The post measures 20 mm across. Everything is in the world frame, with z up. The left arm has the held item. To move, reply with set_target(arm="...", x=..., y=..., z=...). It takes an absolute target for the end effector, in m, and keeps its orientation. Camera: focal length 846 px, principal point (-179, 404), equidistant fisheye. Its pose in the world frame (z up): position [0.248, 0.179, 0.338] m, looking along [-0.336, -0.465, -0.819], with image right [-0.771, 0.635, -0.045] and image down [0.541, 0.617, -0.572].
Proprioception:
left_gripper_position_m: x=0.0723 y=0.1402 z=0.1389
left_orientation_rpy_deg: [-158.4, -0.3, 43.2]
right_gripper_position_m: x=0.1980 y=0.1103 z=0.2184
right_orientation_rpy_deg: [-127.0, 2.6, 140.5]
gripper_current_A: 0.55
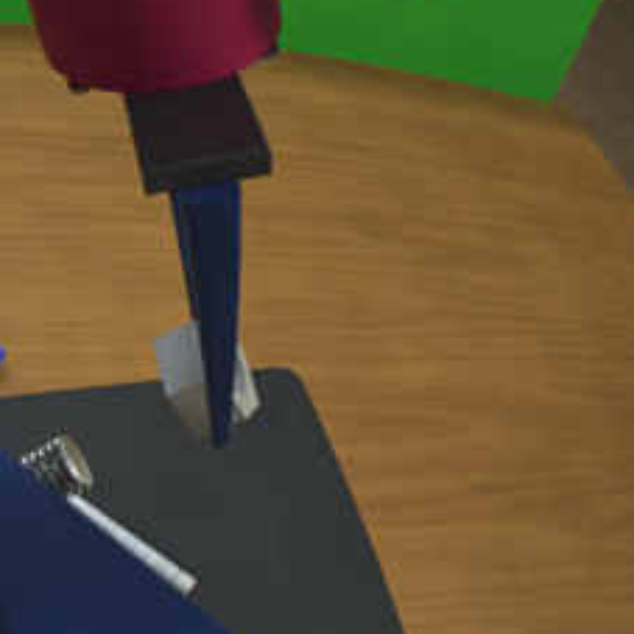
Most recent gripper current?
0.55 A
